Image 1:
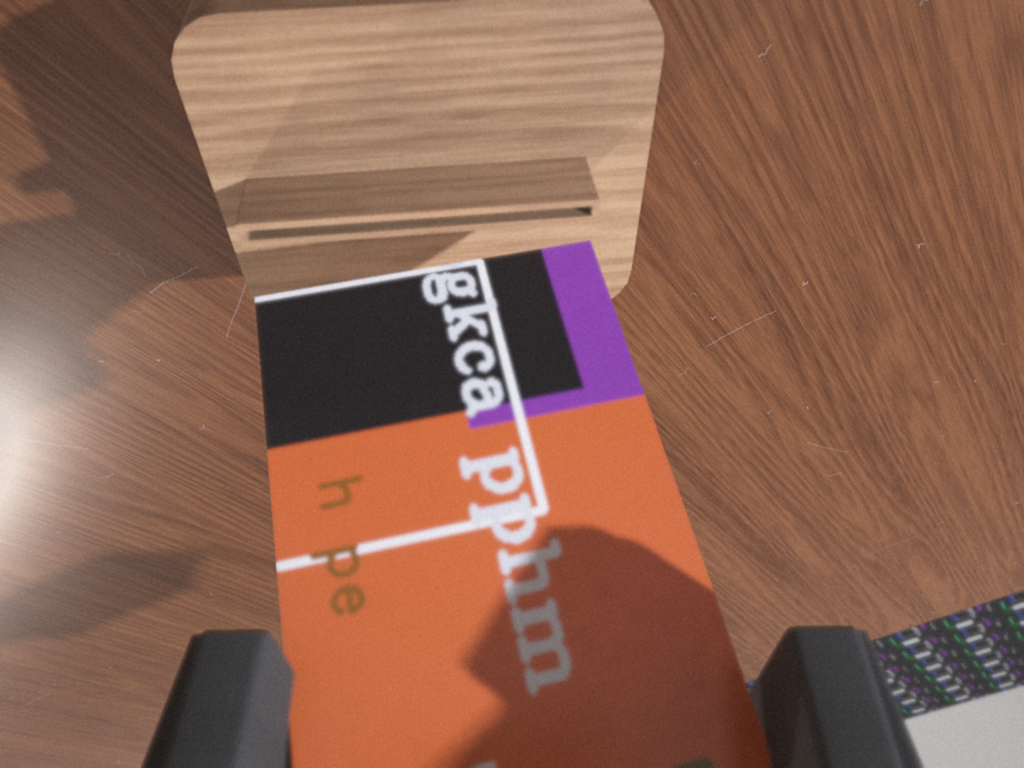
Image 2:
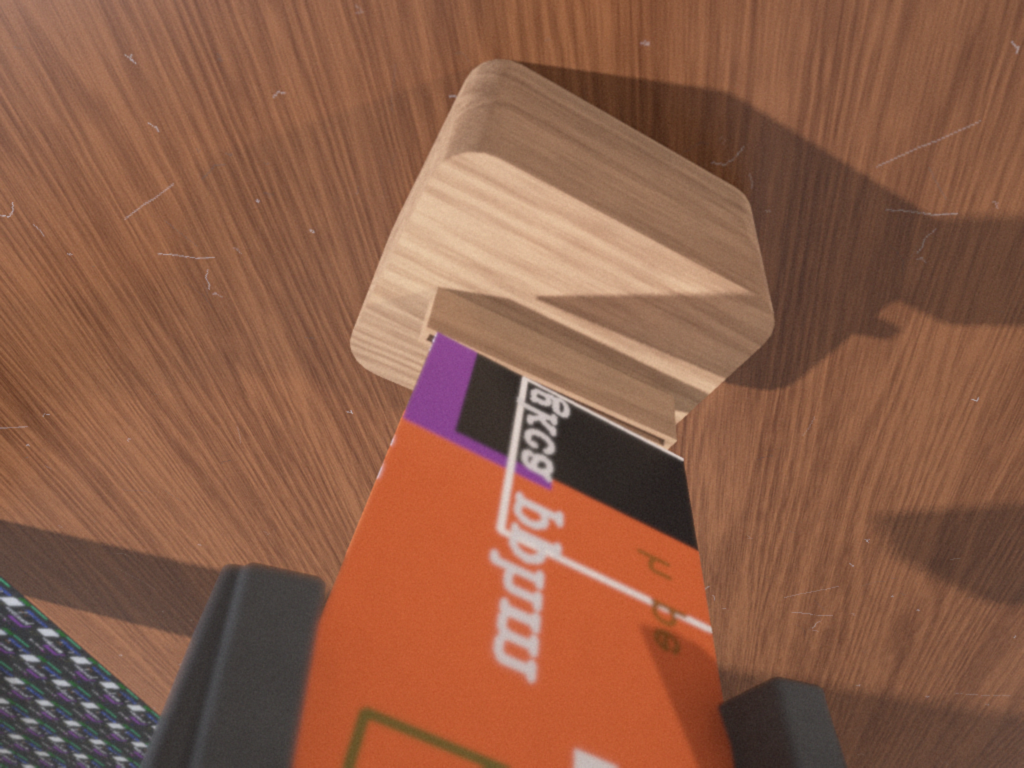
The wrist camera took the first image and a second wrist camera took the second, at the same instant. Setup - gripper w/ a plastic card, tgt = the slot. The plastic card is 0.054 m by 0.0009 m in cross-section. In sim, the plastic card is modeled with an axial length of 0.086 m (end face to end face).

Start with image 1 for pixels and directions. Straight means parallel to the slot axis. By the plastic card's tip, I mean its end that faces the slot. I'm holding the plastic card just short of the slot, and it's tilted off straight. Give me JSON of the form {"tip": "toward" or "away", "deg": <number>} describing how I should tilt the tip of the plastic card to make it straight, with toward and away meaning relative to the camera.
{"tip": "away", "deg": 13}
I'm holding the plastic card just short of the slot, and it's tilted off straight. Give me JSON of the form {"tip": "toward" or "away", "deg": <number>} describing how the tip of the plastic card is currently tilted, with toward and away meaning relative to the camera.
{"tip": "toward", "deg": 13}
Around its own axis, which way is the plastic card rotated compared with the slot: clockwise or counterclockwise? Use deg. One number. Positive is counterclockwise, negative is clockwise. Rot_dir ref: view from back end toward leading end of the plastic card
1
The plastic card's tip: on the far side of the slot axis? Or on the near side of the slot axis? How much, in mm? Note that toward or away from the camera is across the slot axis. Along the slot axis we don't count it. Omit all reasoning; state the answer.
4.9 mm to the far side
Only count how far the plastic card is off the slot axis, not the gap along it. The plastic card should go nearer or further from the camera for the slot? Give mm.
Nearer, 4.9 mm.
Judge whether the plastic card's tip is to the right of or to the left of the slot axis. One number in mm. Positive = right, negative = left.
0.3
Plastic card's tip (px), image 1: (427, 268)
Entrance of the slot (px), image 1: (422, 223)
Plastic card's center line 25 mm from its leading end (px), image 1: (456, 405)
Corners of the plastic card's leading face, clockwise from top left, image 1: (263, 294), (582, 240), (581, 244), (265, 298)
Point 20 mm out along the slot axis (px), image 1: (427, 308)
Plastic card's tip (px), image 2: (563, 398)
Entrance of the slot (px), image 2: (552, 393)
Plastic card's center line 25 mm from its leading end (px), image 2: (557, 478)
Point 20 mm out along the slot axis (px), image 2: (545, 471)
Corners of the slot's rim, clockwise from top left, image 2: (432, 334), (667, 440), (661, 445), (428, 341)
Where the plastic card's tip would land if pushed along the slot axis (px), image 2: (564, 378)
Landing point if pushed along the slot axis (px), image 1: (425, 247)
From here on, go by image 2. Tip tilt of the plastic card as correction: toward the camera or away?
As correction, the tip should be tilted 14° toward the camera.
